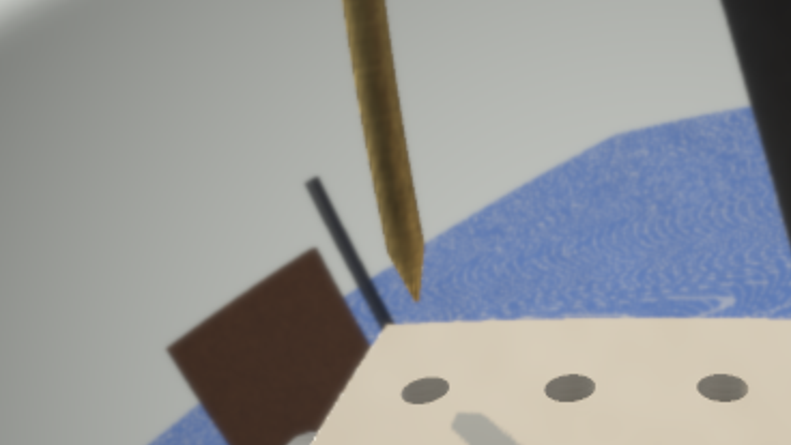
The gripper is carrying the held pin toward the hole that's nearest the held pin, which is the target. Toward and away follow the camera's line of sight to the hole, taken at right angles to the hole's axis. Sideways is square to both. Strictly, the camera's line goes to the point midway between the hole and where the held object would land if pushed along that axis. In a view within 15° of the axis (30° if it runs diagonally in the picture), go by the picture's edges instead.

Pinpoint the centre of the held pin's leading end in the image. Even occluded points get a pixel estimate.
[417, 300]
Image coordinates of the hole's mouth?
[425, 390]
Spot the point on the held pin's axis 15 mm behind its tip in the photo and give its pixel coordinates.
[381, 117]
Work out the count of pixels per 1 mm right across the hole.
11.3
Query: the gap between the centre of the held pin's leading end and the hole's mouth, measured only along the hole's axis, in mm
9.0
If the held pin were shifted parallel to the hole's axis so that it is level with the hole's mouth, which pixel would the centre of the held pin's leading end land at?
[435, 395]
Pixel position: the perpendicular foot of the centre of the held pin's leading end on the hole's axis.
[406, 296]
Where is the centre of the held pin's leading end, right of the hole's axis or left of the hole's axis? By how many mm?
0.8 mm right
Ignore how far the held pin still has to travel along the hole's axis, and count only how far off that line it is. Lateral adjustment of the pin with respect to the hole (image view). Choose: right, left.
Left
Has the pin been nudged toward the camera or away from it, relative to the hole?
Toward it
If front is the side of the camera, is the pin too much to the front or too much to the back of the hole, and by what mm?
Too much to the front, 1.3 mm.
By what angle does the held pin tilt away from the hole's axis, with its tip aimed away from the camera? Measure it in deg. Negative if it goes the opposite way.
-1
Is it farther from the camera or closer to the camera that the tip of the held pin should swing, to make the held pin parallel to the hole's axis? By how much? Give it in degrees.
1° farther
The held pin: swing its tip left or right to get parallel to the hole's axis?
Left
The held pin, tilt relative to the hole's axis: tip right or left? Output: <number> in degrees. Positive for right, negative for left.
2
